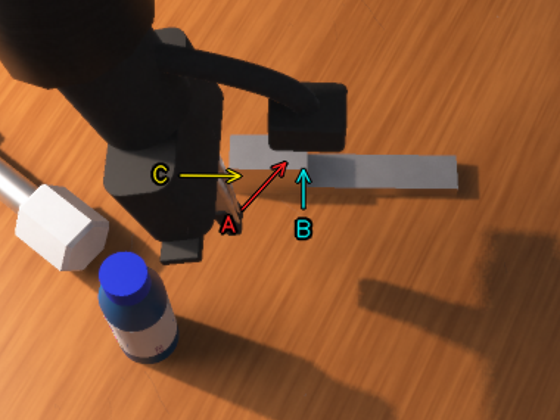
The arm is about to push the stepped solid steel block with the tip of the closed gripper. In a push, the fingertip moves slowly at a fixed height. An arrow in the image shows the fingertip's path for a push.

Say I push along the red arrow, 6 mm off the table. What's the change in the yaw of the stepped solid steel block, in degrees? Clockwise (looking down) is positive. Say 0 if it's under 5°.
21
